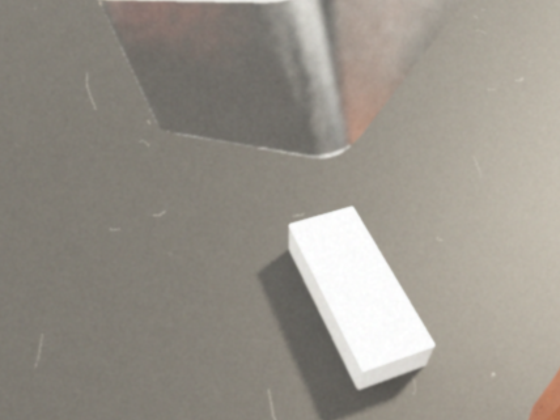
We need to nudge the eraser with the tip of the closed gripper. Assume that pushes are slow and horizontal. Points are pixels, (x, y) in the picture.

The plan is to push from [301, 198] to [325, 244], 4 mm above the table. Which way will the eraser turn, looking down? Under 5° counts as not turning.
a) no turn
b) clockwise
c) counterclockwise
a
